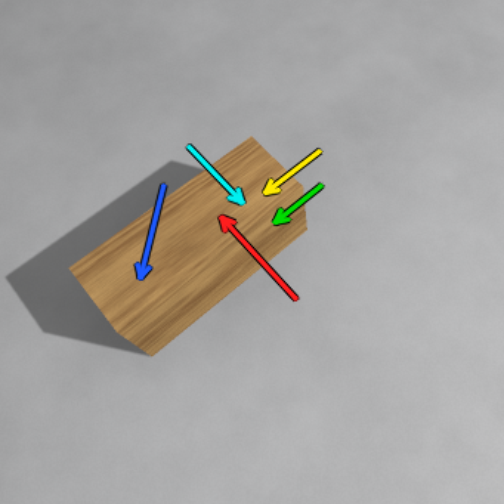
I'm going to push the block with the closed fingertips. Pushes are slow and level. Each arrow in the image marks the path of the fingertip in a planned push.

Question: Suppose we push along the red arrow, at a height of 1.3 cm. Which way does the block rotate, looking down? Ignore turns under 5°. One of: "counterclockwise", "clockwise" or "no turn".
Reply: counterclockwise
